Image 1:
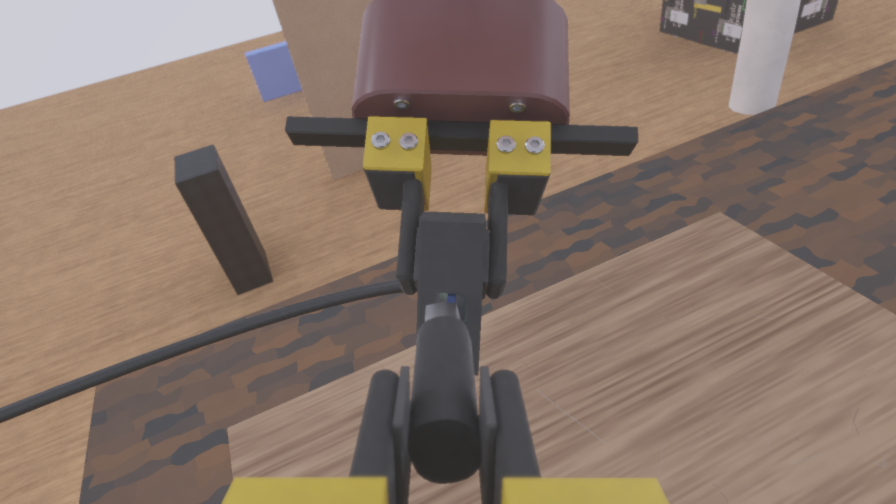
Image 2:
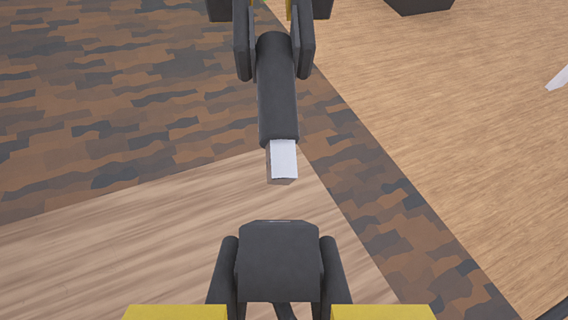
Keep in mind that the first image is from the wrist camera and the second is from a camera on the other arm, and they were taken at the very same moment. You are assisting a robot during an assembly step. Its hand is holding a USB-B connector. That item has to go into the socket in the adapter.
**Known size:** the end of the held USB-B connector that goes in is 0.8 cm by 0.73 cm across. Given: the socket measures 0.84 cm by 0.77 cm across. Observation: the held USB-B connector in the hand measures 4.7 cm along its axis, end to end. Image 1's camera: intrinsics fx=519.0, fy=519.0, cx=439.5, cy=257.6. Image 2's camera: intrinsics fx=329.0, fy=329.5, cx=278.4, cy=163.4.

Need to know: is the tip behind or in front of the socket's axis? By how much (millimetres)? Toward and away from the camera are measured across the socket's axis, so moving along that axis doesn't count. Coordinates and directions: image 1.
in front, 1 mm
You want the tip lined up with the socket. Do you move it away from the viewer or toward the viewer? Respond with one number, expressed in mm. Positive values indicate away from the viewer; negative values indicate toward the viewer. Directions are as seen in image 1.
1
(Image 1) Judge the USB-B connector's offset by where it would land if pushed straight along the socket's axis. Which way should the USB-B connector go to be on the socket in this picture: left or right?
right
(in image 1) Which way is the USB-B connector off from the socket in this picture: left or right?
left
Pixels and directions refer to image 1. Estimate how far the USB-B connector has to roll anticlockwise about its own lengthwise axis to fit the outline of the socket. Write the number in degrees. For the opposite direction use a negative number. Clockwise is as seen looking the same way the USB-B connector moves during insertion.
-16.3
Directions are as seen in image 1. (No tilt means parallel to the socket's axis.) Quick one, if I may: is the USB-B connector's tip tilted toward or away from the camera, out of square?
Toward
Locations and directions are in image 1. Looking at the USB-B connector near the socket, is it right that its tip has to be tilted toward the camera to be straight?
No
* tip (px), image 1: [444, 315]
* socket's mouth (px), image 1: [450, 308]
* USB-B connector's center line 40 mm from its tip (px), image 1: [444, 422]
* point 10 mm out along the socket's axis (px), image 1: [449, 320]
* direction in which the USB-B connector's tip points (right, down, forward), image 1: [0.01, -0.36, 0.93]
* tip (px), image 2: [281, 182]
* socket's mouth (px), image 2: [277, 221]
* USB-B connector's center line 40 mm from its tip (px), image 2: [274, 63]
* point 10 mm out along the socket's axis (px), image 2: [277, 187]
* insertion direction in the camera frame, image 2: [0.00, 0.99, -0.14]
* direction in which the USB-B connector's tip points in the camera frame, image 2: [0.06, 0.95, -0.30]
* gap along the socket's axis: 11 mm
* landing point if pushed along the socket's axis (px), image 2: [281, 221]
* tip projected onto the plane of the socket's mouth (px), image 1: [446, 302]
